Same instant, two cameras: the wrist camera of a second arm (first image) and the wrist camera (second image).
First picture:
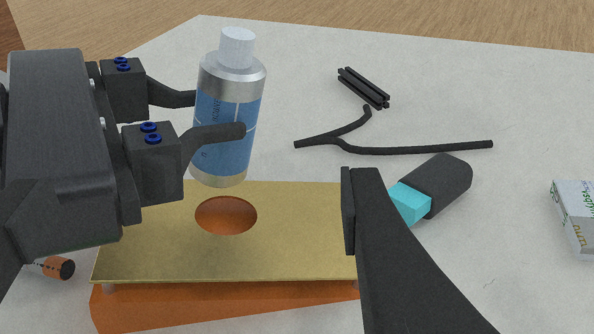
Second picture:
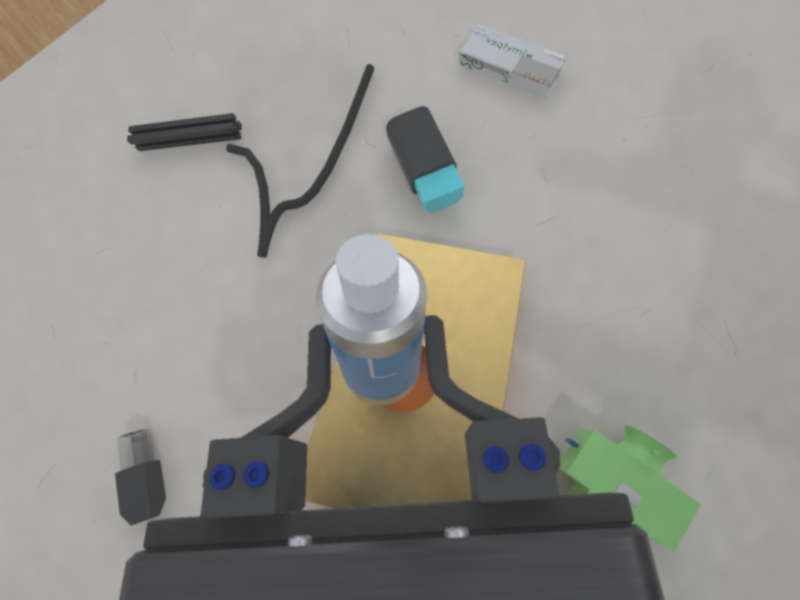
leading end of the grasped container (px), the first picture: [217, 172]
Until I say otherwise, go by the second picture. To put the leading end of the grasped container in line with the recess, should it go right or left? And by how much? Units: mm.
6.4 mm right
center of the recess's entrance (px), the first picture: [226, 214]
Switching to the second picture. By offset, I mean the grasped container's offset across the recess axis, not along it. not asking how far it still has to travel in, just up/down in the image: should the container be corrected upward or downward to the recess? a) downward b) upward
b
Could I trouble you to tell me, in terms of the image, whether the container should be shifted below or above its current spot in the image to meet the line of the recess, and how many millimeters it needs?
Above, 3.4 mm
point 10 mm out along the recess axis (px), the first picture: [227, 198]
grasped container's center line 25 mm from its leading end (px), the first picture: [224, 127]
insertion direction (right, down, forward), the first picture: [-0.12, 0.83, 0.55]
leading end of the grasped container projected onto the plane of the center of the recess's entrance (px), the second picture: [387, 382]
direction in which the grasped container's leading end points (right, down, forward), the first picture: [-0.21, 0.80, 0.56]
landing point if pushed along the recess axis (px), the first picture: [216, 207]
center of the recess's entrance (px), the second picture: [402, 374]
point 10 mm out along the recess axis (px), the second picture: [401, 367]
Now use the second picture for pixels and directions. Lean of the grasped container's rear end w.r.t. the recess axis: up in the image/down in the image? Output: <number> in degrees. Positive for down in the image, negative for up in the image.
-5
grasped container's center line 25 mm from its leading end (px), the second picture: [377, 341]
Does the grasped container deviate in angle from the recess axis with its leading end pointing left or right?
left
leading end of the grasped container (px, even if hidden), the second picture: [381, 369]
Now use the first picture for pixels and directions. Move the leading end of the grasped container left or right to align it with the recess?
right
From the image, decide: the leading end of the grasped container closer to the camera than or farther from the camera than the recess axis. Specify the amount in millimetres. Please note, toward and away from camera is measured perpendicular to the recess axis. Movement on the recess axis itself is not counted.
5.2 mm farther
